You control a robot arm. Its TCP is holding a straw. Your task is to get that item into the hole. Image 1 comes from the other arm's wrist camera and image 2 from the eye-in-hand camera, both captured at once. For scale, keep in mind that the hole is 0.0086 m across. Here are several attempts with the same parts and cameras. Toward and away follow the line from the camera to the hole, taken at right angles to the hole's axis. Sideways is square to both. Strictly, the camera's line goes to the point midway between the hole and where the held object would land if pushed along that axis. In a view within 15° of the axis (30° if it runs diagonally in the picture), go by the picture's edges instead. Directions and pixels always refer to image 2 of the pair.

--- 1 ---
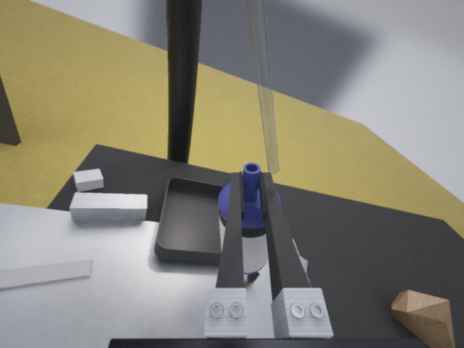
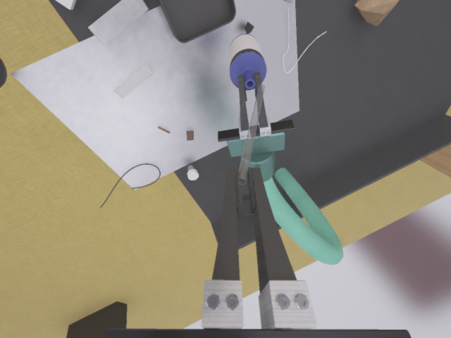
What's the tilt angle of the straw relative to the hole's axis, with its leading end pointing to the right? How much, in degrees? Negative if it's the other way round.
12
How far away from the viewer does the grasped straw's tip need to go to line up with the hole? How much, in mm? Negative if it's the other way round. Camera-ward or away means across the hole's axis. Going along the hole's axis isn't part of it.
-7
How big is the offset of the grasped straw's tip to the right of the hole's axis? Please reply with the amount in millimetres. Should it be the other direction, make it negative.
14

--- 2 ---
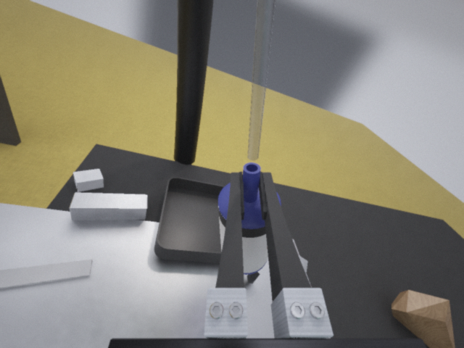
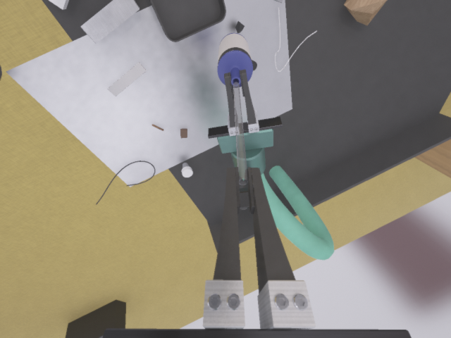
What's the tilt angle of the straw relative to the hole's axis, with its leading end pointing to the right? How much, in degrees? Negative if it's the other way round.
0
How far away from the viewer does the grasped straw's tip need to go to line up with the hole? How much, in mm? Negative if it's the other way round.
0
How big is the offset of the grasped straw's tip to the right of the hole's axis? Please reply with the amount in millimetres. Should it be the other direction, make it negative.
0

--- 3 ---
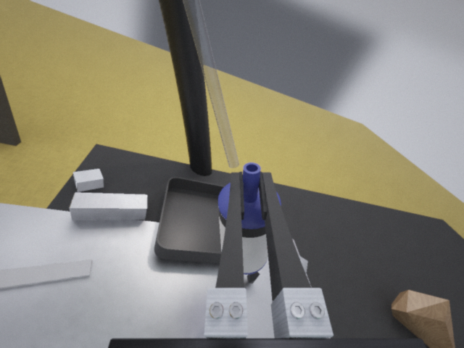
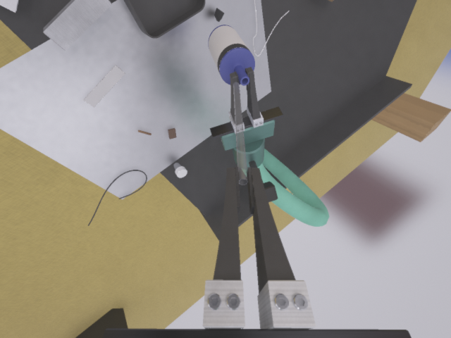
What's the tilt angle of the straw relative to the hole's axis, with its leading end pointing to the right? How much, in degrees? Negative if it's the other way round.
10
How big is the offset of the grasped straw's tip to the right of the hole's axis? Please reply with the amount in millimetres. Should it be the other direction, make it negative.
-12

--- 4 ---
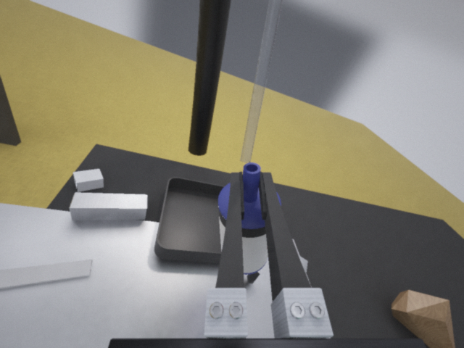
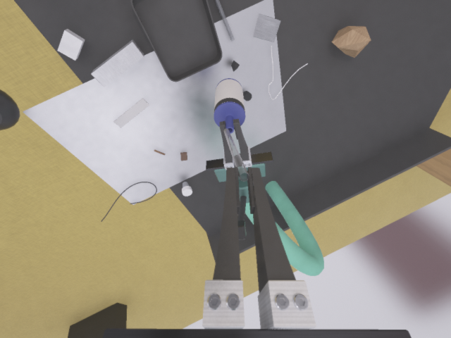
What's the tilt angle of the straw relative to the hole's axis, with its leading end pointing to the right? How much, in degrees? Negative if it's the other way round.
-5
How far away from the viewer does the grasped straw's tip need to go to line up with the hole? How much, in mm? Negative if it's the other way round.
2
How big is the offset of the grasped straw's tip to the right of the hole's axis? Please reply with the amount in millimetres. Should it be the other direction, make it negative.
-5

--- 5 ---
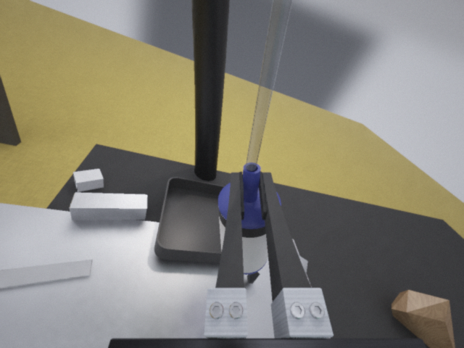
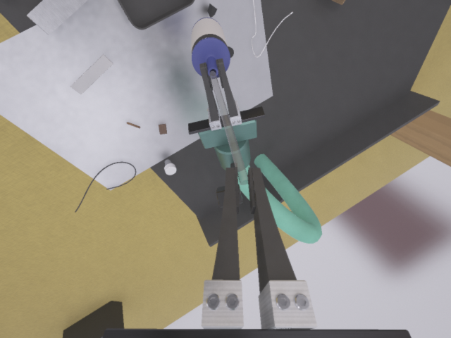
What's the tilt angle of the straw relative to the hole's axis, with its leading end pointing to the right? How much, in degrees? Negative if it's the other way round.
-4
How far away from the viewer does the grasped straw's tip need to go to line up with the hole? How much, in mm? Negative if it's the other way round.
-1
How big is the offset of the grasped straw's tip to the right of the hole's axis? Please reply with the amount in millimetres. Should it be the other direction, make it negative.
-1

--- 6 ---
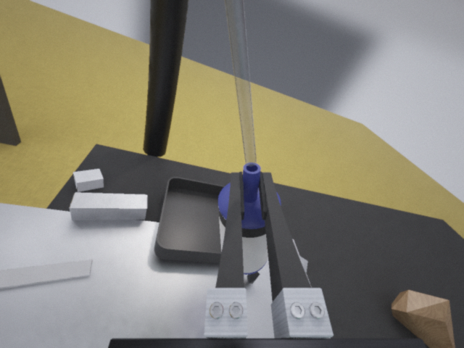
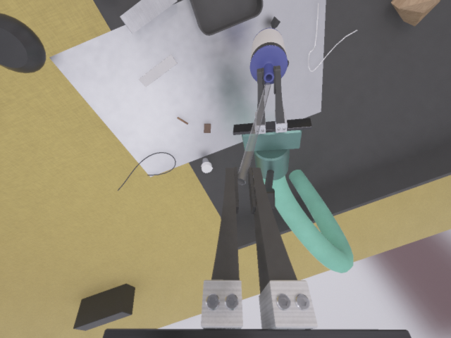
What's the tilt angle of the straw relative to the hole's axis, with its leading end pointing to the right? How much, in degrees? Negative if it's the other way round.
8
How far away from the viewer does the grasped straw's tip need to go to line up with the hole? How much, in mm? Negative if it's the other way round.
-6
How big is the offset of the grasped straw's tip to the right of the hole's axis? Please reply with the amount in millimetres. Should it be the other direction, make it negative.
-2
